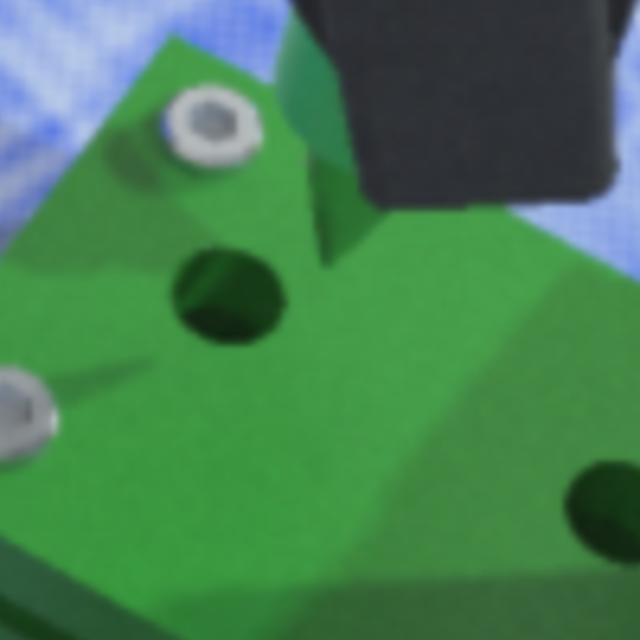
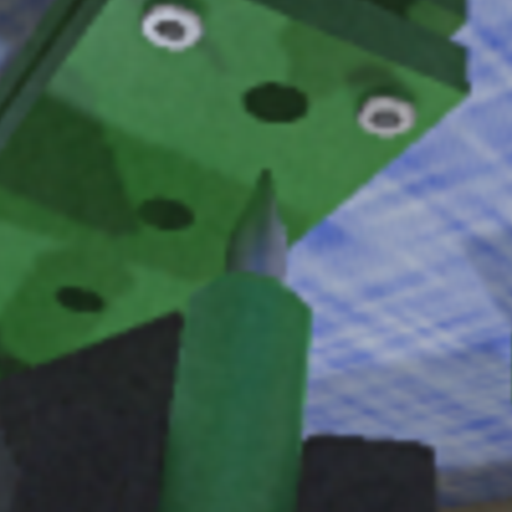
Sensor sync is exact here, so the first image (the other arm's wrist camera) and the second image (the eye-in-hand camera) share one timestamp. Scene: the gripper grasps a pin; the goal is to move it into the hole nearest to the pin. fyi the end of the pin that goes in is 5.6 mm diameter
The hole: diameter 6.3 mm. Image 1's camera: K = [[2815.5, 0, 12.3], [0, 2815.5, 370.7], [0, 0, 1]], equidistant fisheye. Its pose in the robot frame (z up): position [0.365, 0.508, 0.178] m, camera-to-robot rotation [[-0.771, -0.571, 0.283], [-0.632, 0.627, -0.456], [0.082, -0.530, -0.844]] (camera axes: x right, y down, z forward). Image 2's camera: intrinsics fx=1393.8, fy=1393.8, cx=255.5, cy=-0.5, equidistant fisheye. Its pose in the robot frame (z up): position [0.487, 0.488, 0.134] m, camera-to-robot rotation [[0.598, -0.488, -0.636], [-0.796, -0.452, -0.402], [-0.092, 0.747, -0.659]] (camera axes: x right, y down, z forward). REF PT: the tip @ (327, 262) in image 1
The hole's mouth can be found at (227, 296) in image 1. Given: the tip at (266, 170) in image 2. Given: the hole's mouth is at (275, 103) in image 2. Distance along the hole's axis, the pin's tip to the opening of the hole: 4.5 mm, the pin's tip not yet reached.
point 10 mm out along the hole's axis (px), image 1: (256, 185)
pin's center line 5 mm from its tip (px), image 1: (346, 207)
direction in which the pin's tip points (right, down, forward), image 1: [-0.10, 0.52, 0.85]
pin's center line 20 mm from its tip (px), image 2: (244, 363)
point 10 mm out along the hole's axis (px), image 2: (266, 193)
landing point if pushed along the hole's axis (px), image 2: (270, 131)
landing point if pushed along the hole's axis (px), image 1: (312, 309)
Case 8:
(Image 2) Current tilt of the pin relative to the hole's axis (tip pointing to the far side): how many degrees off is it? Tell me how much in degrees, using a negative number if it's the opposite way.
-1.3
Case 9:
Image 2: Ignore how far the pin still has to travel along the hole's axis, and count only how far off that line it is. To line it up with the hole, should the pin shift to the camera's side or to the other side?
the camera's side
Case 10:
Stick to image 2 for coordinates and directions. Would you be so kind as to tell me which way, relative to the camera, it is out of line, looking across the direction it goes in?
Away from the camera
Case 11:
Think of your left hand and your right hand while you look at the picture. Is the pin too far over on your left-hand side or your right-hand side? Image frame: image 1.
It's too far over on the right-hand side.
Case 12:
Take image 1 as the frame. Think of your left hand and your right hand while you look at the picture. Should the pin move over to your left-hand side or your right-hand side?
It should move over to the left-hand side.
